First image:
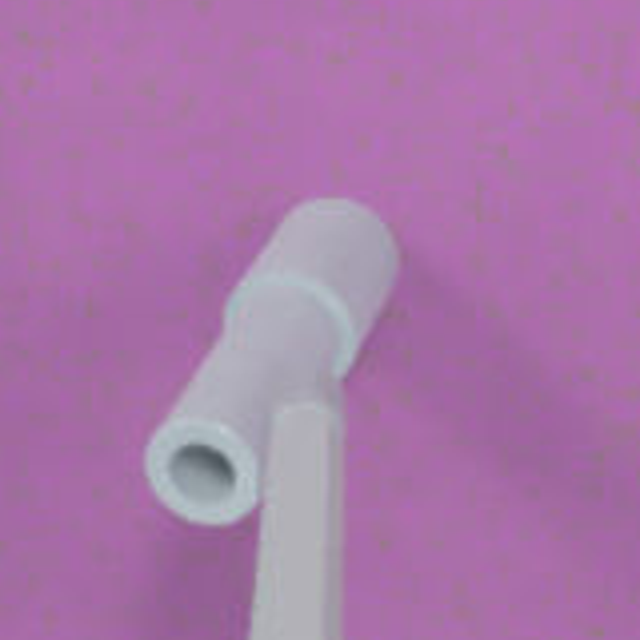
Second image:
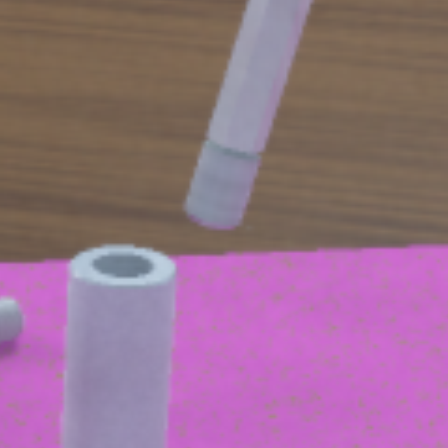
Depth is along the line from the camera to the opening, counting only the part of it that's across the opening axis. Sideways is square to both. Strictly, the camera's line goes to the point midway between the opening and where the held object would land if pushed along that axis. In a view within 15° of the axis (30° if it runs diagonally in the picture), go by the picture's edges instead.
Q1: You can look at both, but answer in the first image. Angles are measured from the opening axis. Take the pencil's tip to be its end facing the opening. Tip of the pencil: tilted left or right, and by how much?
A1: Left by 10°

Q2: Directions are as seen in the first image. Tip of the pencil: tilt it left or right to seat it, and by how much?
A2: Right by 10°

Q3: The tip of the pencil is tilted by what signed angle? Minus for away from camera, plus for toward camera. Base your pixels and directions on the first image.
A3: -11°

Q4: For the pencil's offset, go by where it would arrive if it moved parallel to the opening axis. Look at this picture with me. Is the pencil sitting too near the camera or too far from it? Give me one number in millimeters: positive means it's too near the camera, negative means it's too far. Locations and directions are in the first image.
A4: +18.2 mm

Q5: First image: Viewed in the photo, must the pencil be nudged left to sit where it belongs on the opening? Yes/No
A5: Yes
